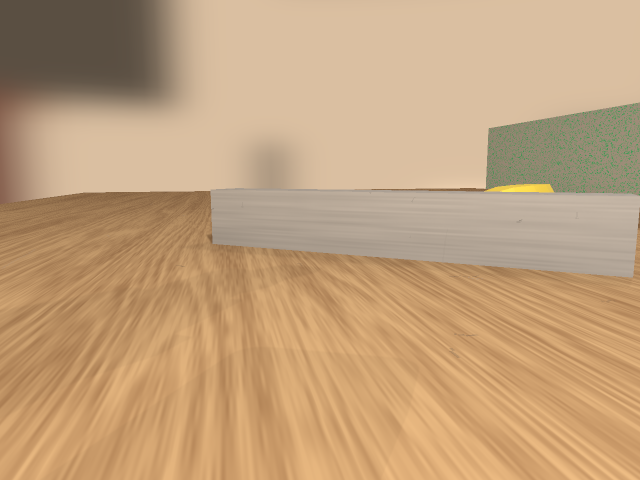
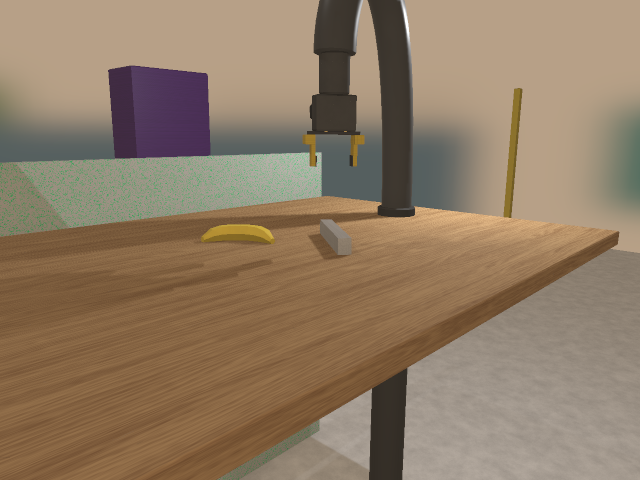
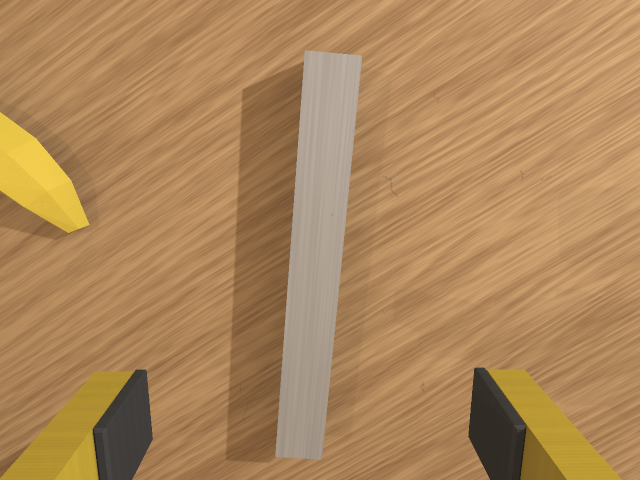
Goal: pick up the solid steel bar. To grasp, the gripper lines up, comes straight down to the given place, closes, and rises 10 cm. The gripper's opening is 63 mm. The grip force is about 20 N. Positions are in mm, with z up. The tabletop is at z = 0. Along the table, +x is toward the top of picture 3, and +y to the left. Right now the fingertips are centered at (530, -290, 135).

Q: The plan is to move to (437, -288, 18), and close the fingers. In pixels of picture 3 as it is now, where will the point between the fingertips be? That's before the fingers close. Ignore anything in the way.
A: (309, 437)

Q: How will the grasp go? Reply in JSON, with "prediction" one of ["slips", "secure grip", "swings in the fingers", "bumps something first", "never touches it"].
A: {"prediction": "swings in the fingers"}

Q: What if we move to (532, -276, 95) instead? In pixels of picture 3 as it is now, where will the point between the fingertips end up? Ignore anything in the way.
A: (262, 315)

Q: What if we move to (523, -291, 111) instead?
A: (316, 374)

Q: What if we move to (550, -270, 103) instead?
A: (233, 260)

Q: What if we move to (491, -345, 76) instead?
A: (471, 404)

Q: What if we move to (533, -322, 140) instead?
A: (485, 400)

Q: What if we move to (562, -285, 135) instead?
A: (283, 246)
